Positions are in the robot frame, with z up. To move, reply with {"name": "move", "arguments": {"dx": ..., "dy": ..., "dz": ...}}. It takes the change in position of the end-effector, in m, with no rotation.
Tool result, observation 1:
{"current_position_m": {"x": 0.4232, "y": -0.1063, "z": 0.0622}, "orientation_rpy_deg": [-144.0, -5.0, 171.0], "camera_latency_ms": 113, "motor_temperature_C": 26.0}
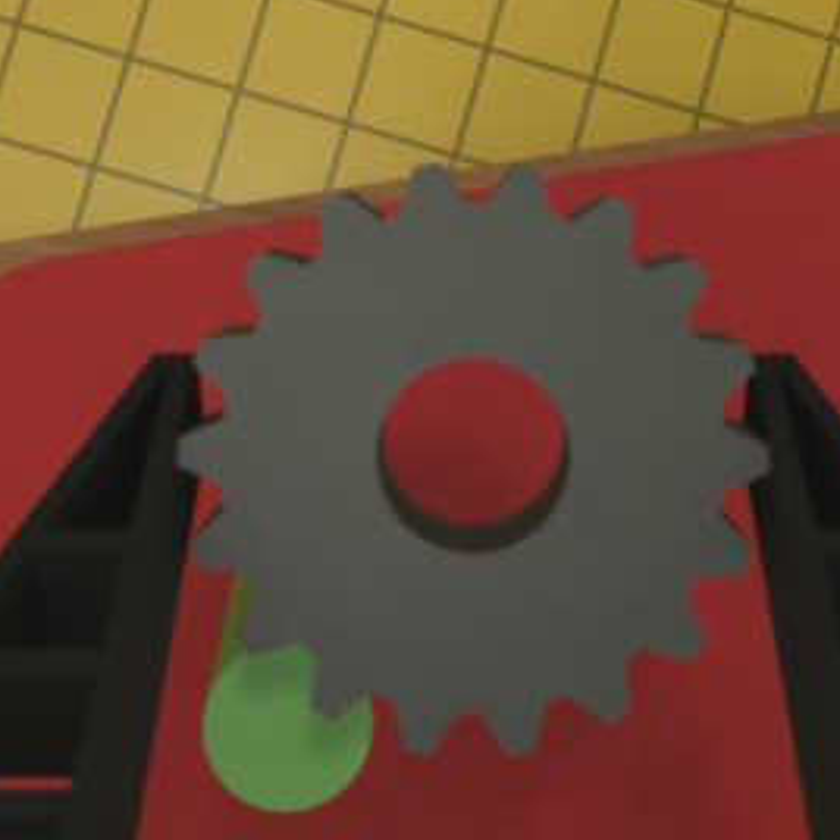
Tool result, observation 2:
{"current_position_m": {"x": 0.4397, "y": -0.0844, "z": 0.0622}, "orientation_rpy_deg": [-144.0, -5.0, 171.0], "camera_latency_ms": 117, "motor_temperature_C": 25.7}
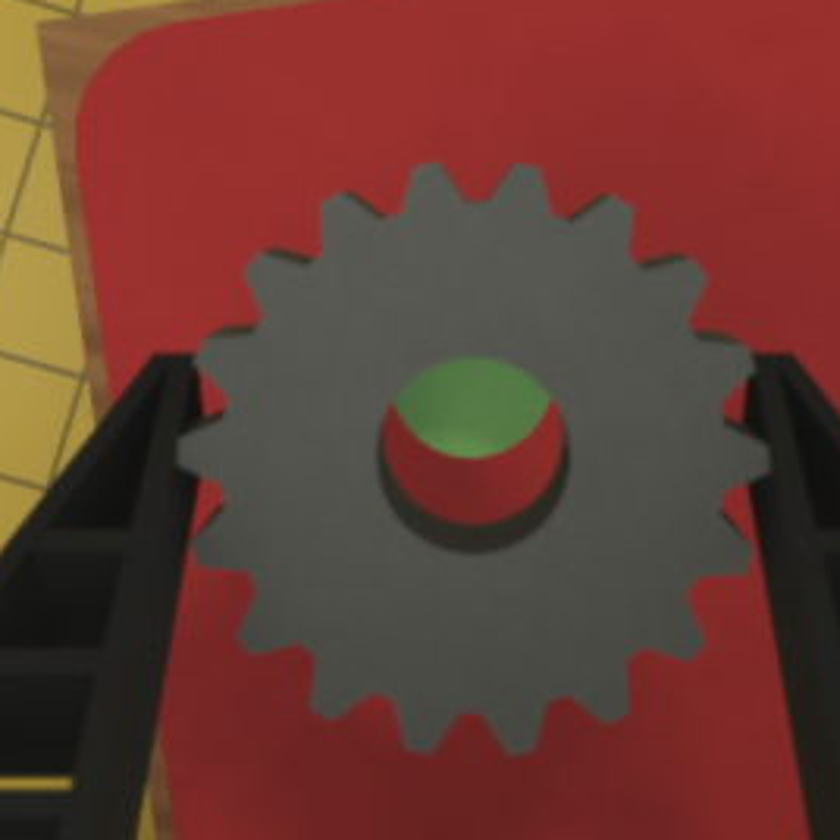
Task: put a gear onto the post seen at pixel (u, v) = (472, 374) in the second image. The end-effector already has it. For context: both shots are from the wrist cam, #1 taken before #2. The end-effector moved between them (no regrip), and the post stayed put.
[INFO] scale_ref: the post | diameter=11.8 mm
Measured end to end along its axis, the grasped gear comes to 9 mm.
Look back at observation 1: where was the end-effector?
{"x": 0.4232, "y": -0.1063, "z": 0.0622}

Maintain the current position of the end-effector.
{"name": "move", "arguments": {"dx": 0.0000, "dy": 0.0000, "dz": 0.0000}}
